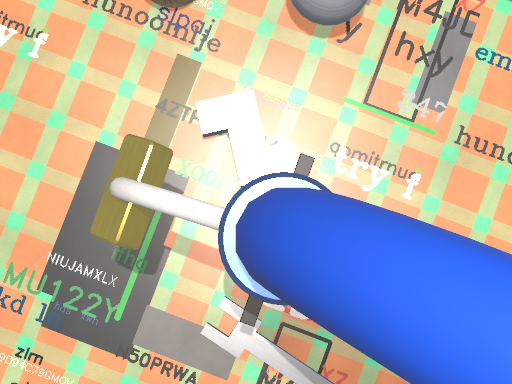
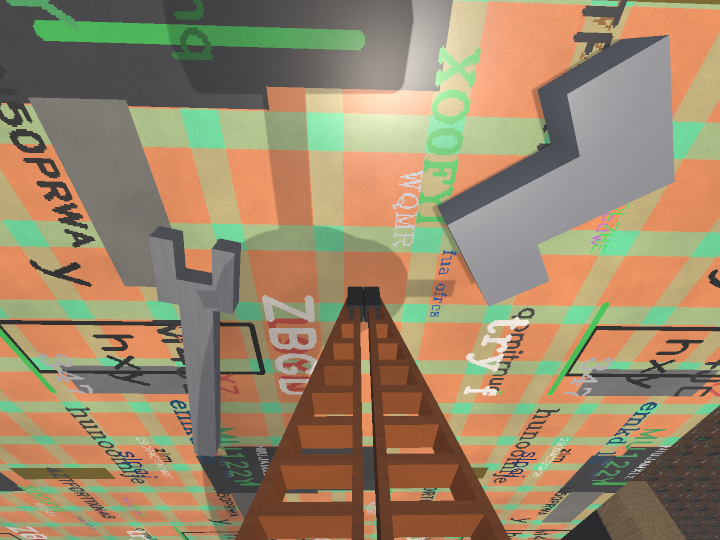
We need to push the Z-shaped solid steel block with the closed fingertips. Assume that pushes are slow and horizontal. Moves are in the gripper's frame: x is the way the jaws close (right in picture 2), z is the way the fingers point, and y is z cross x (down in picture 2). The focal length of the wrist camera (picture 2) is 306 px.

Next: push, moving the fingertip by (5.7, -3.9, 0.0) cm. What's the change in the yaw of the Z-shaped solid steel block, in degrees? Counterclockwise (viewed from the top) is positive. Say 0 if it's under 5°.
0
